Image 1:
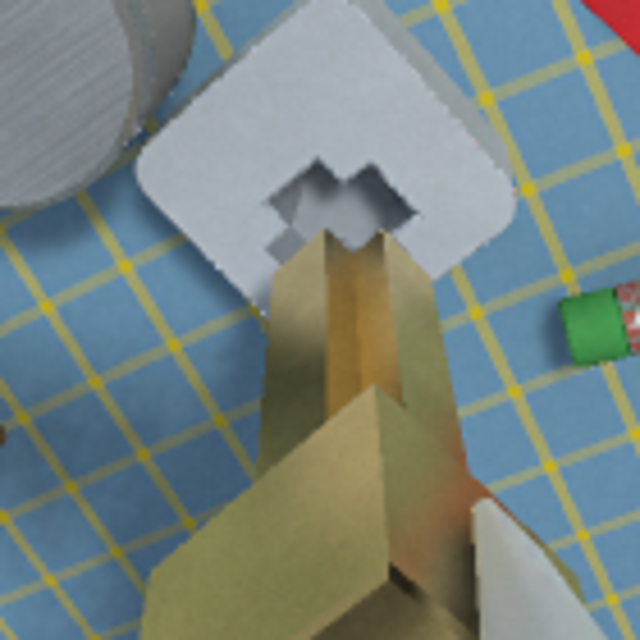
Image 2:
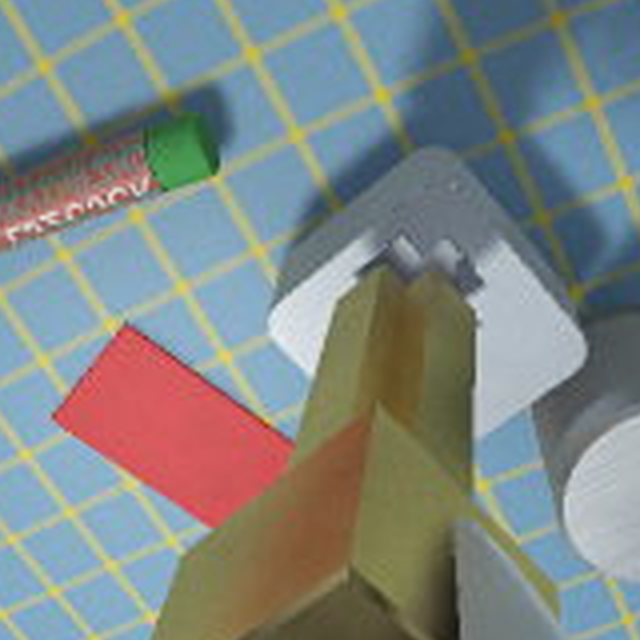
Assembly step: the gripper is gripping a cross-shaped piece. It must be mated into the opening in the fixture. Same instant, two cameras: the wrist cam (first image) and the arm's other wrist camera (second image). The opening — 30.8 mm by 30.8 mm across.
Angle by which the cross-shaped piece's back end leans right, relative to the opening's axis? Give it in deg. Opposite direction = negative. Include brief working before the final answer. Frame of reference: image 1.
Leading end at [351, 300]
50 mm back along its center line: [357, 425]
If it were straight, that would be at [331, 421]
The difference has a component of 26.2 px right
At about 6.06 px/mm, that's 26.2 / 6.06 = 4.3 mm
Its back end leans asin(4.3 / 50) = 5° that way, so its leading end points left
Answer: 5
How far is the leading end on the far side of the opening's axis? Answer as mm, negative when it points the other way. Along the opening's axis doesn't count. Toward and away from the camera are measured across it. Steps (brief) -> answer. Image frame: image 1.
Image 1: leading end at [351, 300], opening at [339, 233]
Image 2: leading end at [404, 327], opening at [418, 298]
Let g be the gap along the axis, d the offset away from image 1's camera, and s the offset to the right in image 1
s ≈ 5.0 mm
In image 1 it looks 12.8 mm out along the axis: 0.35 g + 0.94 d - 0.02 s = 12.8
In image 2 it looks 6.3 mm out along the axis: 0.4 g - 0.88 d - 0.25 s = 6.3
Solving: g = 27.0 mm, d = 3.7 mm
Answer: 3.7
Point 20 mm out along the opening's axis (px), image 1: [332, 266]
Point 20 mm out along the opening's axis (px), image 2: [421, 332]
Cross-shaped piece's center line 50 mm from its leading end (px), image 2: [388, 437]
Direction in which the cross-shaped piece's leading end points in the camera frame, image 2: [0.08, -0.59, 0.80]
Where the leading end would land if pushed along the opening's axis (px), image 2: [402, 282]
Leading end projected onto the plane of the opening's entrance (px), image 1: [358, 252]
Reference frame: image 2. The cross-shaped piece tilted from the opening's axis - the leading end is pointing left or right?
Right
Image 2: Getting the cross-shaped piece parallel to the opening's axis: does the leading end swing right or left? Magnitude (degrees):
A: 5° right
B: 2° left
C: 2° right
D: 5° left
D
